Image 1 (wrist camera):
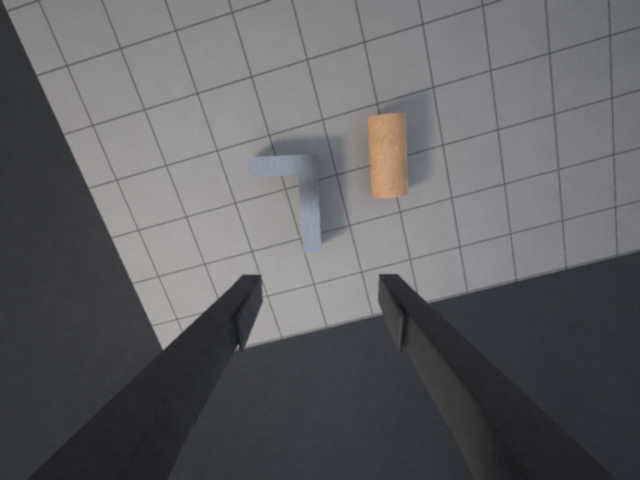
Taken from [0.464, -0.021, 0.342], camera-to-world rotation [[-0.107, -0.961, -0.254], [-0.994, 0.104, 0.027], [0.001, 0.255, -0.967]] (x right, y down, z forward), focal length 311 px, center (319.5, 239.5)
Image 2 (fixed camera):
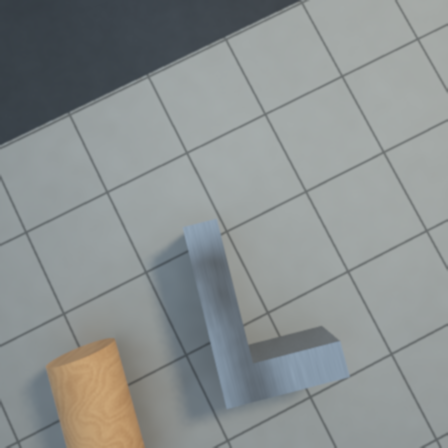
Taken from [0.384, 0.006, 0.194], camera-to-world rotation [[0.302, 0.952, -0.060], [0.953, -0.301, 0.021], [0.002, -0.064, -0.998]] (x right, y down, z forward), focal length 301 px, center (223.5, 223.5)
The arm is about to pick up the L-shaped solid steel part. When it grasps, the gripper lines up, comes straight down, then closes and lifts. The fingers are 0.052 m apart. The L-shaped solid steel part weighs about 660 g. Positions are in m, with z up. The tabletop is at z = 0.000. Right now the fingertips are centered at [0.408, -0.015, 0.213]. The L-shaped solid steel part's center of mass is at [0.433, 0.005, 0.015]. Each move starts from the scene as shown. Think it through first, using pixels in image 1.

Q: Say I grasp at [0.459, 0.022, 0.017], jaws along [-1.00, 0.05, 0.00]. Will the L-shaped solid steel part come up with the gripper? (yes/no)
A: Open fingertips: [276, 140] and [280, 192]
Their height above the table: 0.017 m
Way in: clear.
The fingers overlap it by 0.013 m from their tips.
Width at the pads: 0.018 m
Once gripped, the pads press on it head-on.
Weight: about 660 g
Center of mass: [298, 191], 0.033 m horizontally from the middle of where it's gripped
The pads can hold that.
Answer: yes

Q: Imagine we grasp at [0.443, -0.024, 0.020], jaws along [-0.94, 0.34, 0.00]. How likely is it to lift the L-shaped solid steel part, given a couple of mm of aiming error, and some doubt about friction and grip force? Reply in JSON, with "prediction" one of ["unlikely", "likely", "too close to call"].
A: Open fingertips: [319, 203] and [332, 152]
Their height above the table: 0.020 m
Way in: a finger hits the L-shaped solid steel part at [319, 204].
Answer: {"prediction": "unlikely"}

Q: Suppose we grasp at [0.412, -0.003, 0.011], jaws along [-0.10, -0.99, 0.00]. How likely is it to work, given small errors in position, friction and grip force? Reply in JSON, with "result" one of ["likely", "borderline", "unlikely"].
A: Open fingertips: [284, 209] and [333, 209]
Their height above the table: 0.011 m
Way in: clear.
The fingers overlap it by 0.019 m from their tips.
Width at the pads: 0.018 m
Once gripped, the pads press on it head-on.
Weight: about 660 g
Center of mass: [298, 191], 0.024 m horizontally from the middle of where it's gripped
The pads can hold that.
Answer: {"result": "likely"}

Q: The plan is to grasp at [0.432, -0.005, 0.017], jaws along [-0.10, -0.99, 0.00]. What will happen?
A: Open fingertips: [283, 191] and [333, 190]
Their height above the table: 0.017 m
Way in: clear.
The fingers overlap it by 0.013 m from their tips.
Width at the pads: 0.019 m
Once gripped, the pads press on it head-on.
Weight: about 660 g
Center of mass: [298, 191], 0.011 m horizontally from the middle of where it's gripped
The pads can hold that.
Answer: It's held firmly, and lifts cleanly.
